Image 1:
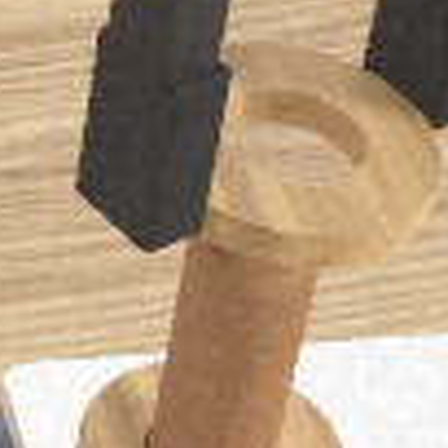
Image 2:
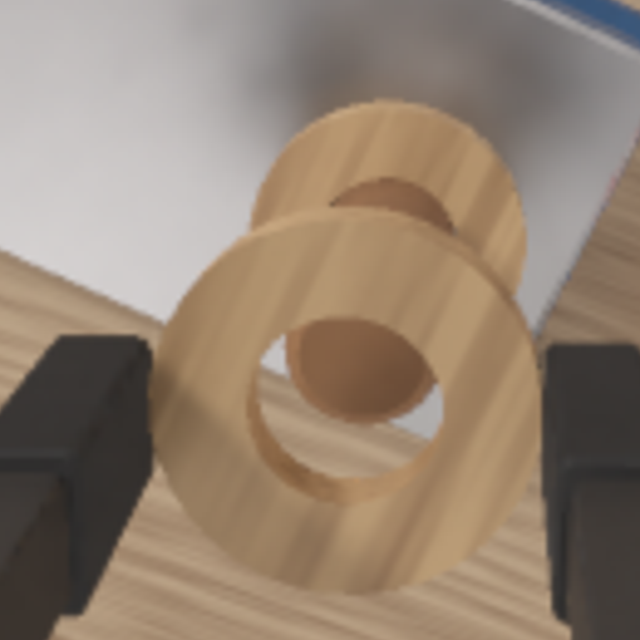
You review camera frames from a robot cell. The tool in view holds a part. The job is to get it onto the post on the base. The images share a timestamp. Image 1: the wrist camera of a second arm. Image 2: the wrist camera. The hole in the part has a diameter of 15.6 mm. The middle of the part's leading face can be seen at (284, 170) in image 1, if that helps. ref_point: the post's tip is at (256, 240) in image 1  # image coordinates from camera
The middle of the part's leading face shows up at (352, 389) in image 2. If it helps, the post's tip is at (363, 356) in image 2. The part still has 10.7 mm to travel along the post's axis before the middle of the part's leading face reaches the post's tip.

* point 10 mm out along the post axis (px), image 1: (272, 166)
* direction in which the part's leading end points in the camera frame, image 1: [-0.14, 0.67, 0.72]
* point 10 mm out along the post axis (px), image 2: (352, 405)
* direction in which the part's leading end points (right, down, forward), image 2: [0.03, -0.15, 0.99]
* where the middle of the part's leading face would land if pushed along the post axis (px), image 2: (363, 338)
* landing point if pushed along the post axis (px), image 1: (266, 250)
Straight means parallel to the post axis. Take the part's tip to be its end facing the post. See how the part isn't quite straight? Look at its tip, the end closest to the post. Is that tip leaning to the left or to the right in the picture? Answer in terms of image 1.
Left
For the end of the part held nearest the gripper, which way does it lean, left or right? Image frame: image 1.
right
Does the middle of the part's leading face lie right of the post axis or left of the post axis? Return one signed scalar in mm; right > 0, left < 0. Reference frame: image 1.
1.3
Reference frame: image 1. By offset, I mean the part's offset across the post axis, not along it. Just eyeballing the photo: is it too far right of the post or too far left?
It's too far right.
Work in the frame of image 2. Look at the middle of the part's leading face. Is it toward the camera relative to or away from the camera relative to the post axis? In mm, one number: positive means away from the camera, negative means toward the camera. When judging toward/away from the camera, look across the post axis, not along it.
-1.7
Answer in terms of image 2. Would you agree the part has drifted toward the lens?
Yes
